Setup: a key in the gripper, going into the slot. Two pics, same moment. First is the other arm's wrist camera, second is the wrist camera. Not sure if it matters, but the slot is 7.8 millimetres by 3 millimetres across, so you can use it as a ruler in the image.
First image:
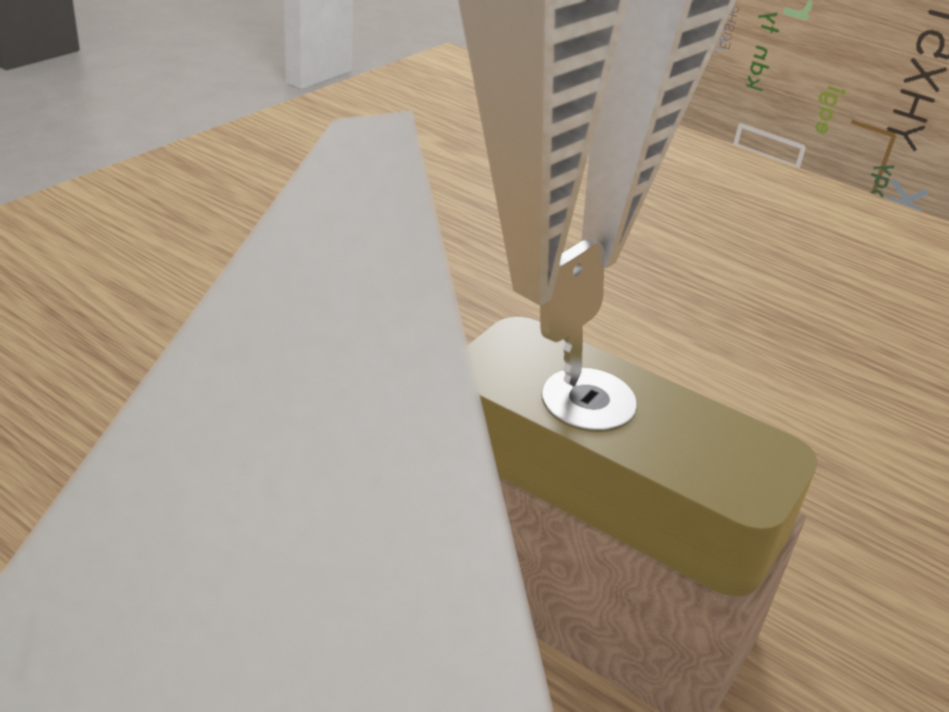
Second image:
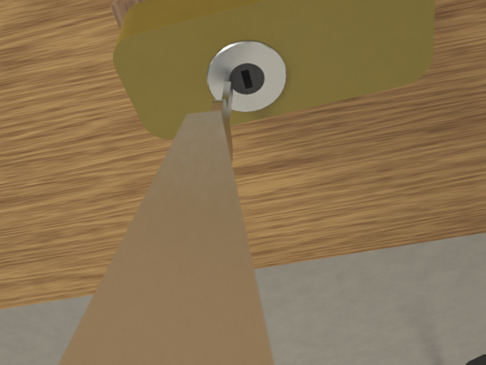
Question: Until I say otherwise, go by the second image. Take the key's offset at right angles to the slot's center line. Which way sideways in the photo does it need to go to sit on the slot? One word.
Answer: right
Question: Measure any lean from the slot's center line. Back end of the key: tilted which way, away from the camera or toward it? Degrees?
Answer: Away from the camera, 5°
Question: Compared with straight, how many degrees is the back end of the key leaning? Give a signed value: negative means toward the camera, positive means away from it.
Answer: +5°
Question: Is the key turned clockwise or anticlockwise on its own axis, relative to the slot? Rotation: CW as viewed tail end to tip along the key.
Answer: Clockwise
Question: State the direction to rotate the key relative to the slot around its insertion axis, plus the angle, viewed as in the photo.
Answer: counterclockwise, 9°
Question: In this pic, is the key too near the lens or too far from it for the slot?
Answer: Too far
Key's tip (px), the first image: (571, 384)
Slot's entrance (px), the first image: (589, 396)
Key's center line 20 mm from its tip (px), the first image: (572, 331)
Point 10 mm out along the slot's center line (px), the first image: (594, 371)
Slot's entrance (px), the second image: (246, 79)
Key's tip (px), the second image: (229, 84)
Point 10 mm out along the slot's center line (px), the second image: (248, 94)
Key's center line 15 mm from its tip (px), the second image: (226, 111)
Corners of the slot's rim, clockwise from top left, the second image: (240, 71), (248, 69), (253, 87), (245, 88)
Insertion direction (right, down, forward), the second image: [-0.05, -0.69, 0.73]
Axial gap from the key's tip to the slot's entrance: 1.4 mm
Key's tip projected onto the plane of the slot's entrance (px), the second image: (229, 82)
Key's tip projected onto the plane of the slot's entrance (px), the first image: (571, 387)
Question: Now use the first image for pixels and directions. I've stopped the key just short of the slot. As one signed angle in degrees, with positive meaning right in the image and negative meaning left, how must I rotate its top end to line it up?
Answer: 8°
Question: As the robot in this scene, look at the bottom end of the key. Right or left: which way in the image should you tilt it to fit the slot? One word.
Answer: left
